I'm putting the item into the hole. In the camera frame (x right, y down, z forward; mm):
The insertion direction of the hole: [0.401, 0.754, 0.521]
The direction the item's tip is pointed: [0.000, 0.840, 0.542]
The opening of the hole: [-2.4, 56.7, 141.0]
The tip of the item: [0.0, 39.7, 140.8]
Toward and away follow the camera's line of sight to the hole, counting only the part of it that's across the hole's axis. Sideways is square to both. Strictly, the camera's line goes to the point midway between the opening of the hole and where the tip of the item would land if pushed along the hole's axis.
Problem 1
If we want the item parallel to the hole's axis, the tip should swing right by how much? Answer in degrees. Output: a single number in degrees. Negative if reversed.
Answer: 21
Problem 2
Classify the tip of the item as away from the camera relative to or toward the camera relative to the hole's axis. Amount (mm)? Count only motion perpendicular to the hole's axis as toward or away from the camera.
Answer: away, 4.5 mm
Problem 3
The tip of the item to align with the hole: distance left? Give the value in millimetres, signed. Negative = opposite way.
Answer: 11.5
